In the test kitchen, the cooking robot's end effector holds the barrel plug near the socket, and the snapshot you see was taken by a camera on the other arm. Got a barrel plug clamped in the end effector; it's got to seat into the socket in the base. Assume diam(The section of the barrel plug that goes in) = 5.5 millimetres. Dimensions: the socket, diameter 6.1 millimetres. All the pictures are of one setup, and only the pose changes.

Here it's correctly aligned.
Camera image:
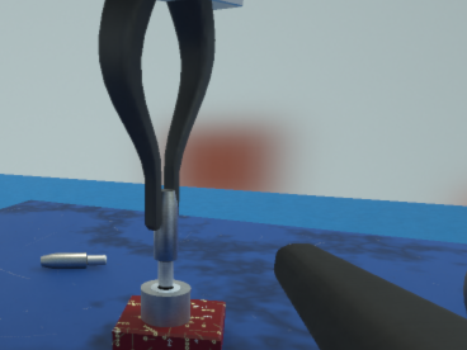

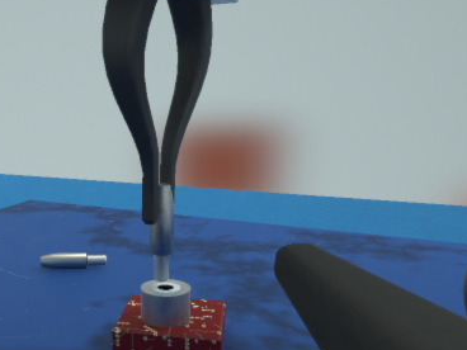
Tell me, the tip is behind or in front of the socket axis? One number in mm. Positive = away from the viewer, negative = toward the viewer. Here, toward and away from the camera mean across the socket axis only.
1

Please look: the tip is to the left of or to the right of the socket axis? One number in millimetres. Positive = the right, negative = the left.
-2
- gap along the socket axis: 2 mm

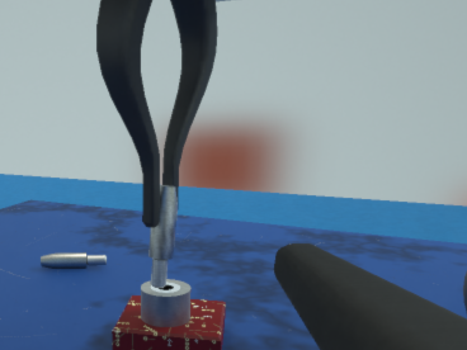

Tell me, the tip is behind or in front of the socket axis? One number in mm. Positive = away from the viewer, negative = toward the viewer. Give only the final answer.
-7

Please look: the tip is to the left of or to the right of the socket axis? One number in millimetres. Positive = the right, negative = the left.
-3
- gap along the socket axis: 3 mm

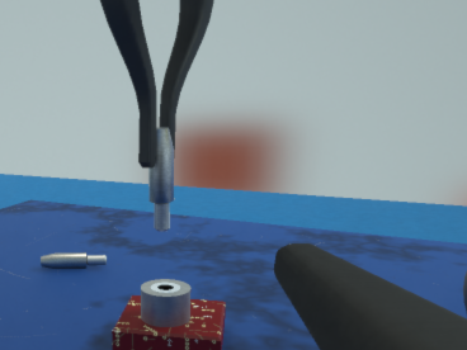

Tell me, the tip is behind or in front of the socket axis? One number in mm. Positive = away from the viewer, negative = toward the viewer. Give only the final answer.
1

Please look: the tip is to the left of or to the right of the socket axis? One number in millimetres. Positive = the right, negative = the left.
-1
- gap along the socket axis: 22 mm

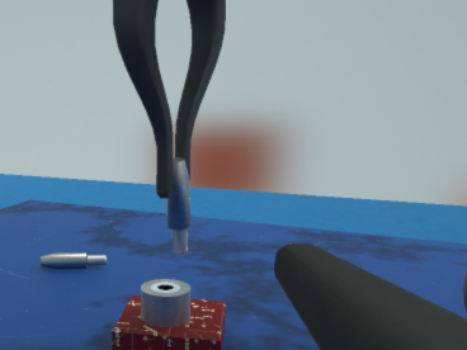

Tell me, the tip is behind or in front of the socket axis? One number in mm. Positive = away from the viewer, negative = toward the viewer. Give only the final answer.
10

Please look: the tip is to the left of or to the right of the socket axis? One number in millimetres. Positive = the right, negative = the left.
5
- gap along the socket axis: 11 mm

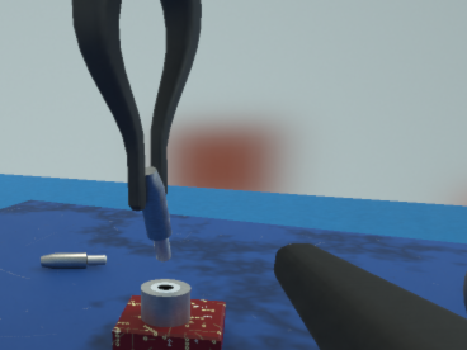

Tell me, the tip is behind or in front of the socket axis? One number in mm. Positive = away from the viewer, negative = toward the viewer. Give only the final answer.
-1

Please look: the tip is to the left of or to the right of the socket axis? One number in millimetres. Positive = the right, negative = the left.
-1
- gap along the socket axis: 12 mm

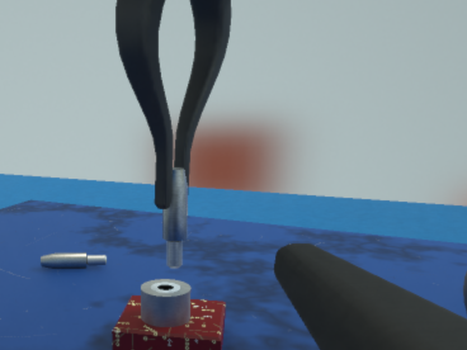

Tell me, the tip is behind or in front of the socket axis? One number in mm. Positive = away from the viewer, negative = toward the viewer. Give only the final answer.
1

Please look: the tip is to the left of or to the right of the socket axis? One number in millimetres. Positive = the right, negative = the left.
3
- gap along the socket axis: 8 mm

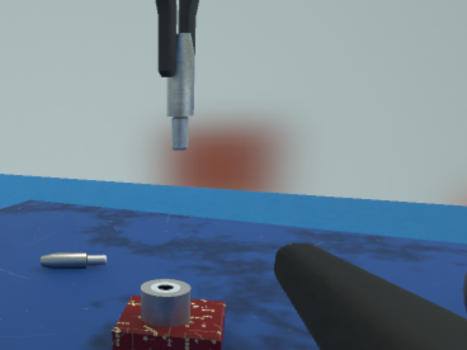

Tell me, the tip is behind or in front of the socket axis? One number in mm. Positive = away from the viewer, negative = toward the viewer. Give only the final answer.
-4

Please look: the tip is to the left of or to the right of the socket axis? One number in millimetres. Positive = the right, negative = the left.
4
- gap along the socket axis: 51 mm
